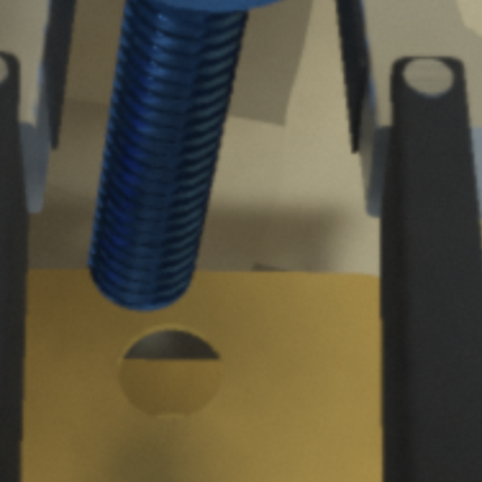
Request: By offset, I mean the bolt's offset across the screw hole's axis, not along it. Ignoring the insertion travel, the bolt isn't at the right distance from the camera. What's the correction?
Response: Move it farther from the camera.

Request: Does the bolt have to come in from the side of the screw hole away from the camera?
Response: No

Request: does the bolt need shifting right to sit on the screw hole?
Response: yes

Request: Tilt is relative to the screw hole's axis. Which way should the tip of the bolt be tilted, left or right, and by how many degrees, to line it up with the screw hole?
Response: Right, 8 degrees

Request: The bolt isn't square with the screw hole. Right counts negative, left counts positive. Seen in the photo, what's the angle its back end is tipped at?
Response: -8°
